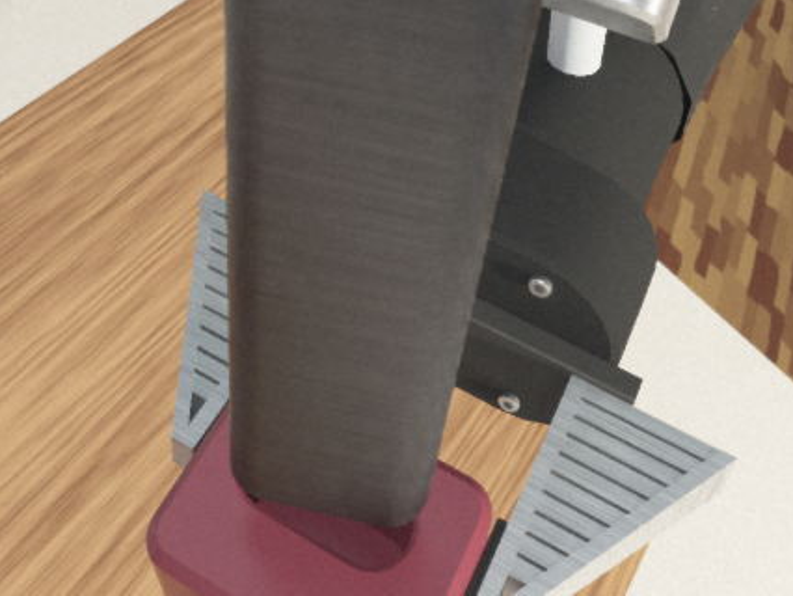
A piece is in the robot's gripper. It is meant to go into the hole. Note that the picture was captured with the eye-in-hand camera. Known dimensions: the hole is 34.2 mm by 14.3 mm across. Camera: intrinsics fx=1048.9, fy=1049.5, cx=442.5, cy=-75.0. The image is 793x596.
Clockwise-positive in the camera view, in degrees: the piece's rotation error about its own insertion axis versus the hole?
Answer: -17.1°
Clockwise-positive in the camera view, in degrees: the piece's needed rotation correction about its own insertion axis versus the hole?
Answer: 17.1°
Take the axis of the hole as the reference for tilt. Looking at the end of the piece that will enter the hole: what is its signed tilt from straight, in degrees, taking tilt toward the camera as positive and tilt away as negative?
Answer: 4.2°
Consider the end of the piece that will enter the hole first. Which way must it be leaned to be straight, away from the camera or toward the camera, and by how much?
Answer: Away from the camera, 4.2°
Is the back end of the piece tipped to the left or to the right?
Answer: right
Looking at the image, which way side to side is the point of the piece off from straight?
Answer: Left
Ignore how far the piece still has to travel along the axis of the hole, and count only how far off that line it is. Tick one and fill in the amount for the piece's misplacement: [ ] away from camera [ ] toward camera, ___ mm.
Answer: Toward camera, 2.4 mm
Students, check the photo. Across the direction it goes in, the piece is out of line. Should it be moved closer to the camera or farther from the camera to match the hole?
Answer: Farther
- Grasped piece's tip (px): [330, 469]
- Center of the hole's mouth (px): [325, 491]
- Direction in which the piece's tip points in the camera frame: [-0.12, 0.79, 0.60]
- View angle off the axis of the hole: 19.9°
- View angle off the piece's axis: 25.4°
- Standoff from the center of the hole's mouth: 15.9 mm
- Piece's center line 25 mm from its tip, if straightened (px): [327, 403]
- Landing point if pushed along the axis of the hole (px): [332, 505]
